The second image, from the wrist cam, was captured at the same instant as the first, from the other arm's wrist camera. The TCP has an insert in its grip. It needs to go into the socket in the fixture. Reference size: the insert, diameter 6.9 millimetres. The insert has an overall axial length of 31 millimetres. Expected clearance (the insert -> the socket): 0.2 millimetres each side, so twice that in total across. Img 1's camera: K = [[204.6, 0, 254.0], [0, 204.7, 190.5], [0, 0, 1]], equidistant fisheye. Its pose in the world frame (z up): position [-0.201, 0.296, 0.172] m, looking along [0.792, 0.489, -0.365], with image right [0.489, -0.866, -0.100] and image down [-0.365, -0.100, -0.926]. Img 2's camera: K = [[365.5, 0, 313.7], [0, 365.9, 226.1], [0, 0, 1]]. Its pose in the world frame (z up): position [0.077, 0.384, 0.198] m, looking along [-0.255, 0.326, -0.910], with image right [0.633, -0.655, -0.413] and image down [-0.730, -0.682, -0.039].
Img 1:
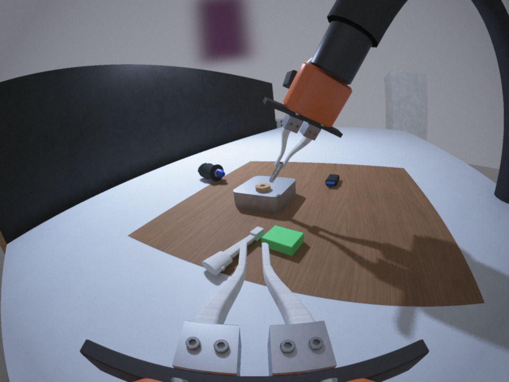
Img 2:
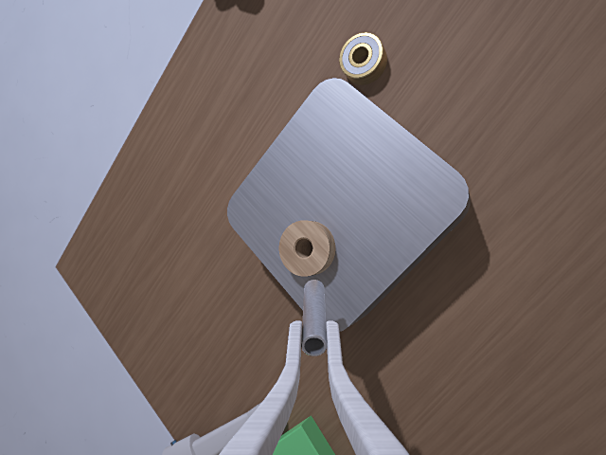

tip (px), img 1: (271, 181)
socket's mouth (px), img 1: (262, 185)
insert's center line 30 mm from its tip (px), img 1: (281, 163)
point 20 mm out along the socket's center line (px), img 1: (261, 171)
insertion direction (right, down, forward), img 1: [0.10, 0.93, 0.37]
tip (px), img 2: (314, 288)
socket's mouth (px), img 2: (303, 248)
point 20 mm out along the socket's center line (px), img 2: (276, 249)
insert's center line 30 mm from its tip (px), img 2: (314, 344)
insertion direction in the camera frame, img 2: [0.41, 0.04, 0.91]
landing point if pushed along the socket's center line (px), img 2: (324, 285)
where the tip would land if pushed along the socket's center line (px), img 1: (271, 187)

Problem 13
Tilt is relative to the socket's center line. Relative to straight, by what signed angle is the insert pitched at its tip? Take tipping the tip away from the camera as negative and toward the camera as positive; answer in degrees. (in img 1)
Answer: -17°

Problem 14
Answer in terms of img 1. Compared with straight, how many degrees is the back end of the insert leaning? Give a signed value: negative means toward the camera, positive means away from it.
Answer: -17°

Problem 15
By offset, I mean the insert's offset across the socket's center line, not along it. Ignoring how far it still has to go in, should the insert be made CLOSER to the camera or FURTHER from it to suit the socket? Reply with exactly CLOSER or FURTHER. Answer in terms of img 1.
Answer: FURTHER

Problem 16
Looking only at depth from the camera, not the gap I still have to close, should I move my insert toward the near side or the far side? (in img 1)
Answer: Toward the far side.

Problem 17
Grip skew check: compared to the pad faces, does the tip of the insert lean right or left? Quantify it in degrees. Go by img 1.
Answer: 0°

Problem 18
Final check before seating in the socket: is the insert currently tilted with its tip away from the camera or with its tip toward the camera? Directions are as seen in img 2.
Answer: It is tilted with its tip 21° away from the camera.

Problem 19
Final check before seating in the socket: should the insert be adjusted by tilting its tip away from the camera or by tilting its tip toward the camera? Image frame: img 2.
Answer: It should be adjusted by tilting its tip 21° toward the camera.

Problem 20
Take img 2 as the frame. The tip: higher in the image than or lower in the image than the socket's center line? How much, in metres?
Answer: lower, 0.0149 m

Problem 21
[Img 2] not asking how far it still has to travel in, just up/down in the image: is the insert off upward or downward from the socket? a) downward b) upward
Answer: a
